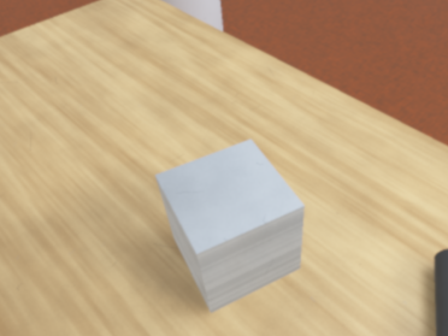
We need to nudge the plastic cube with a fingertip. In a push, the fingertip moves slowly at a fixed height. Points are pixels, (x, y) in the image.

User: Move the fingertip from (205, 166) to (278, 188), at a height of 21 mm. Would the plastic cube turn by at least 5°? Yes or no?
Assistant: Yes
